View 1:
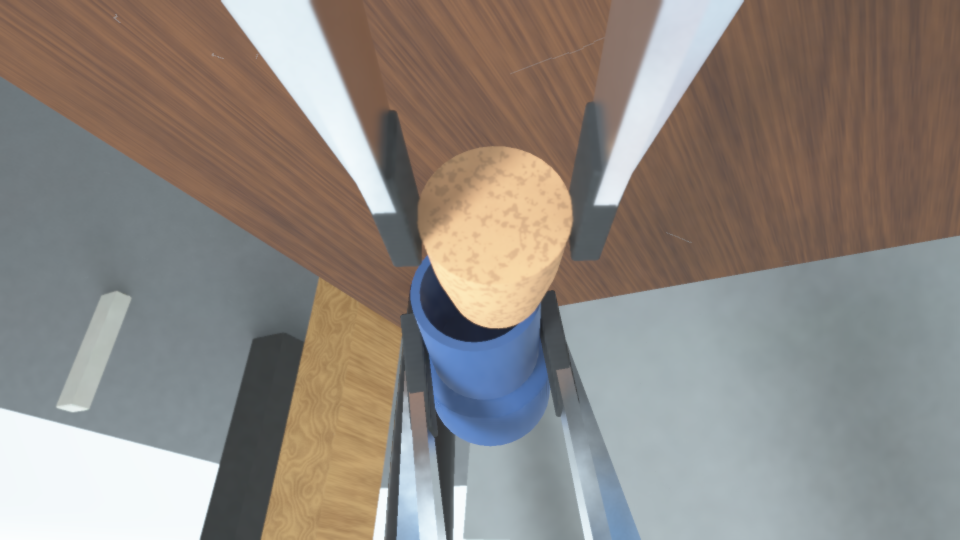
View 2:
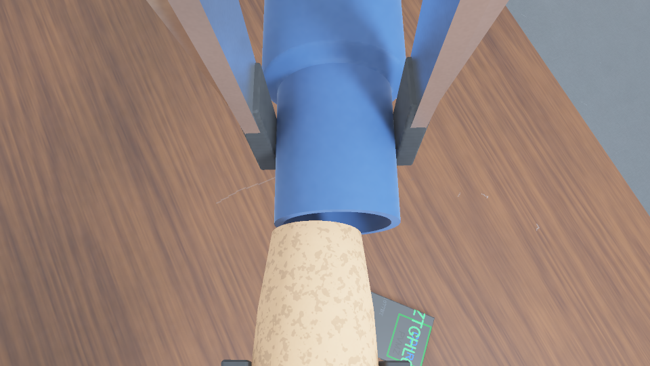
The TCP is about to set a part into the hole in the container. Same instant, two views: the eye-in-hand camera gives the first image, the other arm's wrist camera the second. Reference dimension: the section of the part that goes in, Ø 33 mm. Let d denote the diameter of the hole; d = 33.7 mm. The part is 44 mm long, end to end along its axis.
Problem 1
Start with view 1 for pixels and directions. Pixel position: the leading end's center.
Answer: [496, 282]
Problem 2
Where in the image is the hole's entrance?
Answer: [475, 289]
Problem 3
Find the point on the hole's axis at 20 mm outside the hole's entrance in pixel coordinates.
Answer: [470, 255]
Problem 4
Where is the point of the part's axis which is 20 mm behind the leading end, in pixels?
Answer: [495, 255]
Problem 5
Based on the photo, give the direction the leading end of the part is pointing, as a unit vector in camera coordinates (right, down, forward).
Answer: [0.04, 0.38, 0.92]
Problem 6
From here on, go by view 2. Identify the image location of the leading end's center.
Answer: [316, 235]
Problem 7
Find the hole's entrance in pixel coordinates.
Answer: [337, 224]
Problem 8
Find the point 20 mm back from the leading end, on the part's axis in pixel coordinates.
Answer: [315, 302]
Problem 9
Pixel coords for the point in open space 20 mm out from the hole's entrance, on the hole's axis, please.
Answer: [338, 290]
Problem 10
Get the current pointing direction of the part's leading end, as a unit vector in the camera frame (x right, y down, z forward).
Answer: [0.00, -0.91, 0.42]
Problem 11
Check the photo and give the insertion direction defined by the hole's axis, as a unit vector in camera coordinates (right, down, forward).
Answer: [-0.01, -0.95, 0.31]
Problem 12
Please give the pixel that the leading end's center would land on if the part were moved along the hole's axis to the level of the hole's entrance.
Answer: [316, 224]
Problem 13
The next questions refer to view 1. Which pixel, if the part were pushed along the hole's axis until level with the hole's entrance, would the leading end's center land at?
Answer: [497, 288]
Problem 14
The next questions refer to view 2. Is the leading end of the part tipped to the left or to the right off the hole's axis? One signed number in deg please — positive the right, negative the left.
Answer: 1
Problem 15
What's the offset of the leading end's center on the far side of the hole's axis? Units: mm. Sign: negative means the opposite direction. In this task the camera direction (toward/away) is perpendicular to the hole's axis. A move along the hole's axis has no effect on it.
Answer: -0.5
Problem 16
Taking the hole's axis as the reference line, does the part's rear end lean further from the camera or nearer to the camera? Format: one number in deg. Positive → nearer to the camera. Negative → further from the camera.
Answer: 7
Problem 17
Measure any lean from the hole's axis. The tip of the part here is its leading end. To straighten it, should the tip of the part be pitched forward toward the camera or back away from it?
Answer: The tip should be pitched forward toward the camera.
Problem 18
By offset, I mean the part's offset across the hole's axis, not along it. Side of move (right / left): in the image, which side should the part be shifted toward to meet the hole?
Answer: Right
